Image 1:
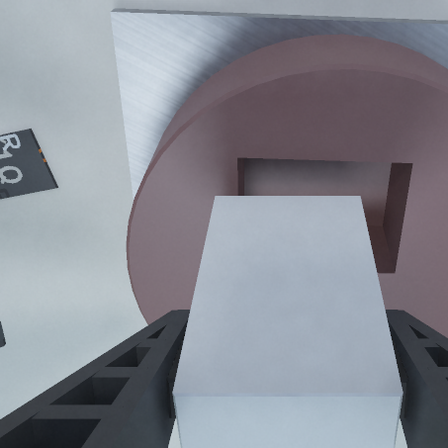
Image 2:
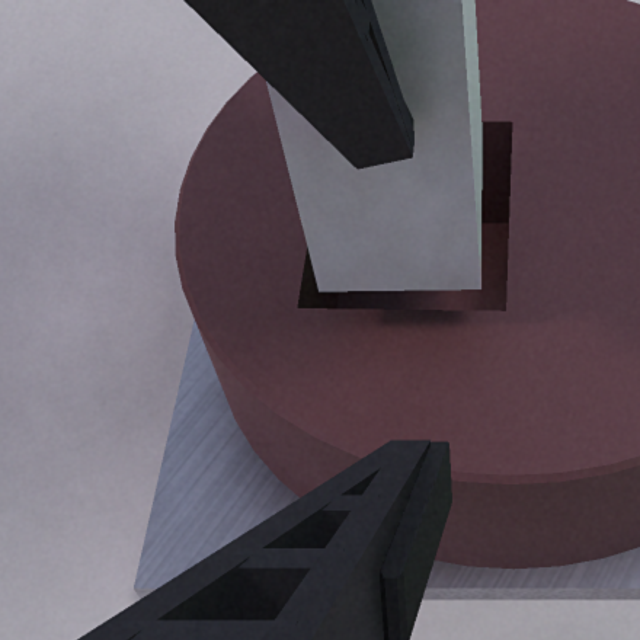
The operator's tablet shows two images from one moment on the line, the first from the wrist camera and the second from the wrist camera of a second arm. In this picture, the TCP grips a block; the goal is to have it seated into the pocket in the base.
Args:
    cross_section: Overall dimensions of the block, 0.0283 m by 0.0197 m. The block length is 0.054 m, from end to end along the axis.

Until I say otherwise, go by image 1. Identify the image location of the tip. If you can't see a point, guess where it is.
[287, 238]

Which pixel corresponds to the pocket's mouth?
[321, 219]

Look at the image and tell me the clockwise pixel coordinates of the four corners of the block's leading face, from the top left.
[215, 194], [360, 194], [353, 278], [221, 278]

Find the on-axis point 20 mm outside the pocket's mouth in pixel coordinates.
[325, 270]

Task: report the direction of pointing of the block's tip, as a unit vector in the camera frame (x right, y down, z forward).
[0.00, -0.57, 0.82]

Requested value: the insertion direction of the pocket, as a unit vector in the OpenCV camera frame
[0.00, -0.57, 0.82]

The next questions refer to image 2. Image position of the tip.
[405, 207]

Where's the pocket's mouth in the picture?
[412, 208]

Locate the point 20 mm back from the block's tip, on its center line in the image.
[388, 86]

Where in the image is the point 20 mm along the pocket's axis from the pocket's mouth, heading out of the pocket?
[397, 97]

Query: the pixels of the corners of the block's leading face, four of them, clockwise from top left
[336, 131], [482, 130], [481, 291], [319, 293]

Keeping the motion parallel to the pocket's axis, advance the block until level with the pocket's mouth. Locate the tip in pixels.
[411, 247]

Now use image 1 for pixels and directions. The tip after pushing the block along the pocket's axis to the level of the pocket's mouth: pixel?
[287, 219]
